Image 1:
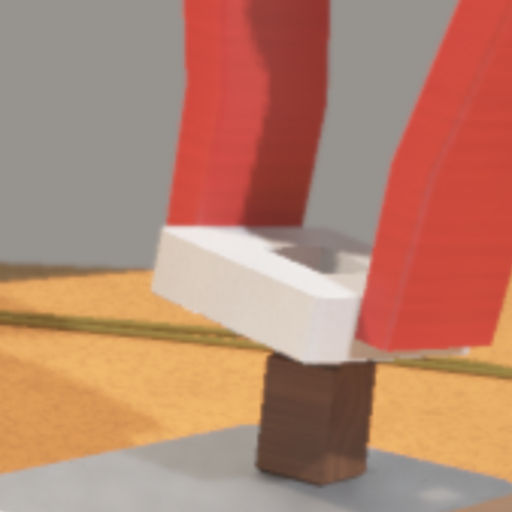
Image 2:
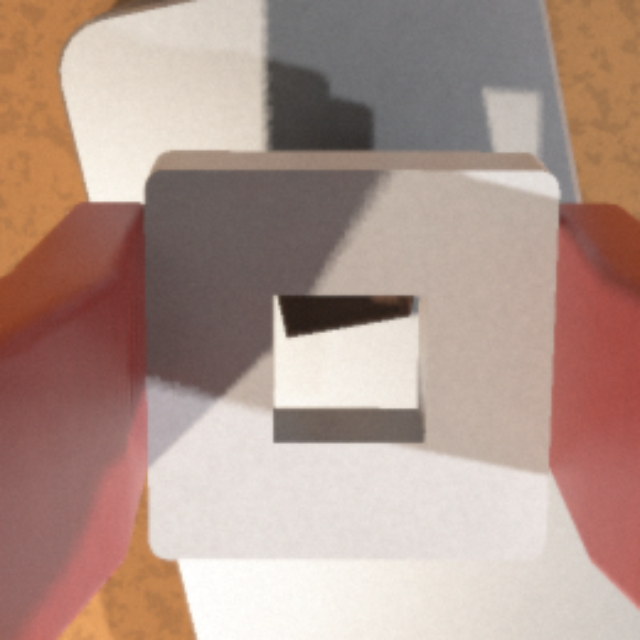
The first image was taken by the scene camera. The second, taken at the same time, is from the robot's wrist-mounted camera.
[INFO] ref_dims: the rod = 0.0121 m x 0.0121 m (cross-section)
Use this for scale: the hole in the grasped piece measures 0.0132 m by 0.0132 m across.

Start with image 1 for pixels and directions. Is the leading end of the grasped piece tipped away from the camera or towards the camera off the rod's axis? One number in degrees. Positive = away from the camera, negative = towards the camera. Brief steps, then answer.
If it were straight, the grasped piece would be seen about 80° from end-on
It's seen about 76° from end-on
Its back end leans 80 - 76 = 4° towards the camera, so its leading end points away from the camera
Answer: 4
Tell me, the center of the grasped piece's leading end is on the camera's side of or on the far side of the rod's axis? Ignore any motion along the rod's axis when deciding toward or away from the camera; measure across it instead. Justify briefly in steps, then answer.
Image 1: leading end at [309, 323], rod at [322, 355]
Image 2: leading end at [346, 339], rod at [334, 269]
Let g be the gap along the axis, d the offset away from image 1's camera, and s the offset to the right in image 1
s ≈ -2.4 mm
In image 1 it looks 4.5 mm out along the axis: 0.98 g + 0.18 d = 4.5
In image 2 it looks 3.2 mm across the axis (right is positive): -0.89 d + 0.45 s = 3.2
Solving: g = 5.5 mm, d = -4.8 mm
Answer: Camera's side
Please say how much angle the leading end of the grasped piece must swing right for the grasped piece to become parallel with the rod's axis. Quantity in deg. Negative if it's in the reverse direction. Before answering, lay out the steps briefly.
Leading end at [309, 323]
10 mm back along its center line: [322, 258]
If it were straight, that would be at [316, 256]
The difference has a component of 6.5 px right
At about 6.82 px/mm, that's 6.5 / 6.82 = 1.0 mm
Its back end leans asin(1.0 / 10) = 6° that way, so its leading end points left
Answer: 6
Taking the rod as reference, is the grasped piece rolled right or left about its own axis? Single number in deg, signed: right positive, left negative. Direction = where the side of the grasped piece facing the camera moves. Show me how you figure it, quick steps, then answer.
Across its leading end, its midline runs from [231, 288] to [392, 359]
Matched to the rod, that would run from [215, 289] to [408, 358]
So it's rolled about 12° left
Answer: -12
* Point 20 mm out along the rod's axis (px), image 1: [336, 223]
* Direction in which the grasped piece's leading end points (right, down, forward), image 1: [-0.19, 0.96, 0.21]
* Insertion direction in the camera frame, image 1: [-0.10, 0.99, 0.13]
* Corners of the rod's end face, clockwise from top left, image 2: [268, 225], [377, 205], [400, 312], [291, 331]
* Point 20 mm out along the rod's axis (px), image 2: [312, 329]
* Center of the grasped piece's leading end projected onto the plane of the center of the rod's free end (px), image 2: [351, 322]
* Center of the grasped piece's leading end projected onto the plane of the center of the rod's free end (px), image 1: [305, 359]
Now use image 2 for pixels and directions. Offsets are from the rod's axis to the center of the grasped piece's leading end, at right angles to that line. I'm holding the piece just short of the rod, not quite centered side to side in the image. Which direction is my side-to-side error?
Rightward.
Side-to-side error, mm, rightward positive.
3.1 mm
